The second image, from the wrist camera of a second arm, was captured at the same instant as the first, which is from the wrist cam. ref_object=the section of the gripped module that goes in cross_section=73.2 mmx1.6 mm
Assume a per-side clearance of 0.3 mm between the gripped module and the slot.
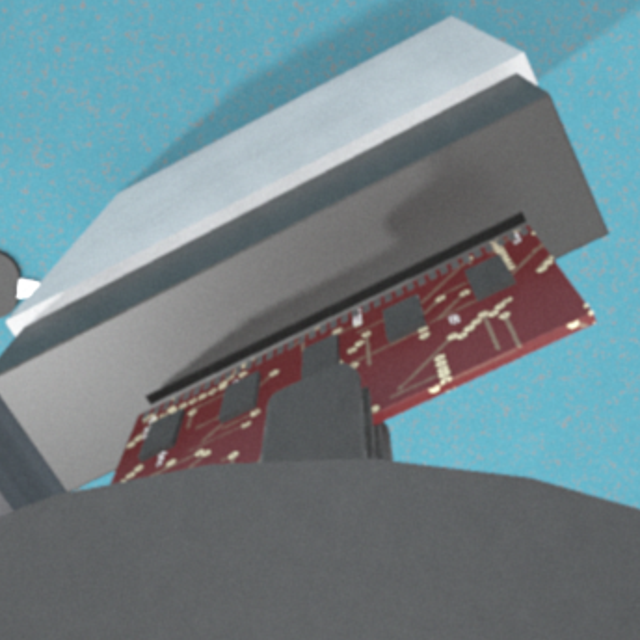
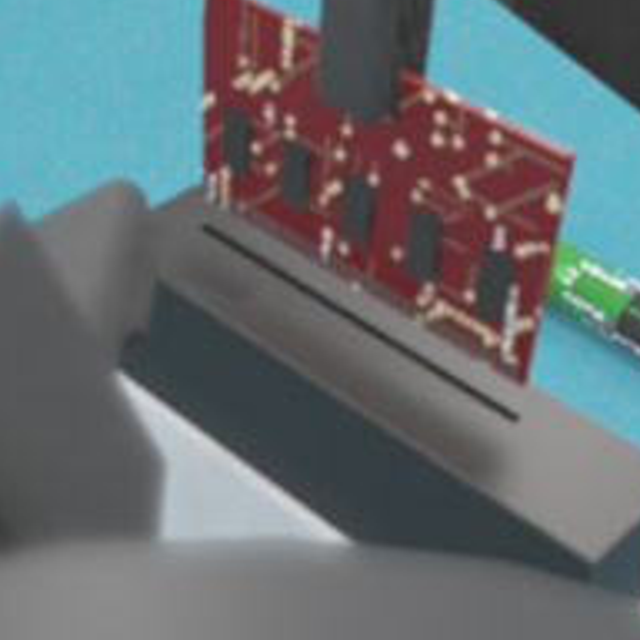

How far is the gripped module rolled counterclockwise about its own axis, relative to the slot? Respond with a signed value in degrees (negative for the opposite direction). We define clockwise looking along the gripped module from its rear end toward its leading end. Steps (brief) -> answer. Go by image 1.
Across its leading end, its midline runs from [148, 414] to [521, 232]
Matched to the slot, that would run from [148, 414] to [521, 232]
So it's rolled about 0°
Final answer: 0

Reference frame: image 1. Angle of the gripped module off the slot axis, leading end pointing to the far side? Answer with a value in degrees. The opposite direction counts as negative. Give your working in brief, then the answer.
If it were straight, the gripped module would be seen about 20° from end-on
It's seen about 20° from end-on
Its rear end leans 20 - 20 = 0°
Final answer: 0
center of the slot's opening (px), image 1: [329, 311]
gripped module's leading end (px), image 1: [328, 326]
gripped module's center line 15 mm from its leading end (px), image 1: [328, 360]
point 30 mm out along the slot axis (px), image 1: [329, 379]
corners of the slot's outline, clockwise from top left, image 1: [149, 393], [516, 213], [521, 224], [155, 403]
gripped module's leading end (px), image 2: [352, 282]
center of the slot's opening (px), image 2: [348, 315]
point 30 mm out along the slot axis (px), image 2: [361, 170]
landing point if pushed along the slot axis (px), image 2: [349, 316]
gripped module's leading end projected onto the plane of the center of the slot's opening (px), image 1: [328, 312]

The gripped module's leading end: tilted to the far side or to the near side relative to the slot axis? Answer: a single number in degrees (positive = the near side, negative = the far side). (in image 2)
0
